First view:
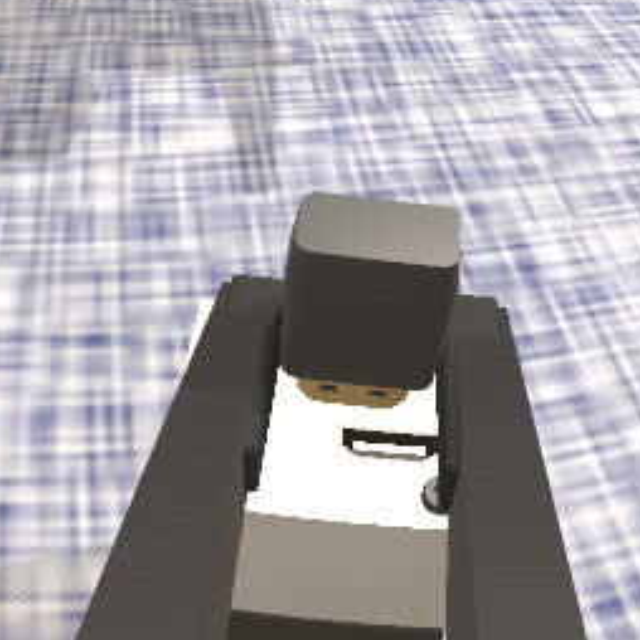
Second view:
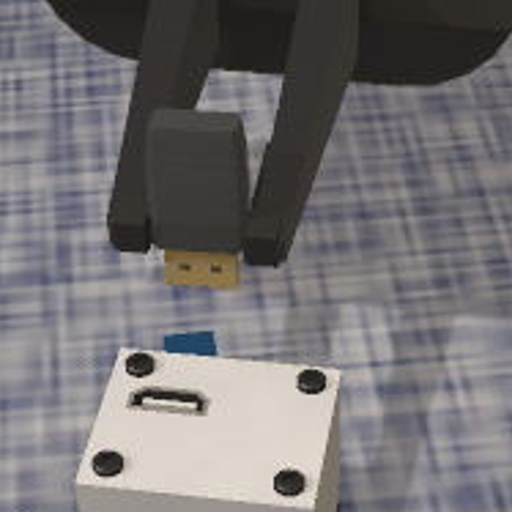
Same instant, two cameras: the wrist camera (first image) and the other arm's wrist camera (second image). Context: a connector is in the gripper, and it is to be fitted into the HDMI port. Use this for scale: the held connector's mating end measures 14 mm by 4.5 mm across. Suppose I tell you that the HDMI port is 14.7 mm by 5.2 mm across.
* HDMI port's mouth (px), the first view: (390, 445)
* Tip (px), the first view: (351, 391)
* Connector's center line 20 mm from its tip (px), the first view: (366, 305)
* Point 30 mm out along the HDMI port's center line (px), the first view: (411, 322)
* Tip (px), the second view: (203, 281)
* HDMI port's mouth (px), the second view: (169, 400)
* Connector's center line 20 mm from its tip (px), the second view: (198, 189)
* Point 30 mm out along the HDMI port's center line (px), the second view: (158, 284)
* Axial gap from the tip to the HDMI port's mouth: 25 mm
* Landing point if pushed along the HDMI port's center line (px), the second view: (209, 375)
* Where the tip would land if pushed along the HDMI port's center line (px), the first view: (341, 487)

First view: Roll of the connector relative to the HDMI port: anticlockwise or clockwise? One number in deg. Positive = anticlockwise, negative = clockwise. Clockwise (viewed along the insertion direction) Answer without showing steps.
0.0

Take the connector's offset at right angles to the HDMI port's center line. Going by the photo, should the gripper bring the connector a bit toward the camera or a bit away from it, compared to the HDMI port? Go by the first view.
A bit away from the camera, 9 mm.

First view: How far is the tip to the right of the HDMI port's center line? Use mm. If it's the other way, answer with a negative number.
-6

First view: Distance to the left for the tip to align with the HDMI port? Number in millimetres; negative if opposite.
-6

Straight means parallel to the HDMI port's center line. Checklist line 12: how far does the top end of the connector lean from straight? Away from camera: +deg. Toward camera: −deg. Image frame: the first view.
-7.0°

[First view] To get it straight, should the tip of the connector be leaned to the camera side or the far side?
Lean it 7.0° to the camera side.

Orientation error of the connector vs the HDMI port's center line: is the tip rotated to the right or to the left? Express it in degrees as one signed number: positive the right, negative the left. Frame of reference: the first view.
-1.8

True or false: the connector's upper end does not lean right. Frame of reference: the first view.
false
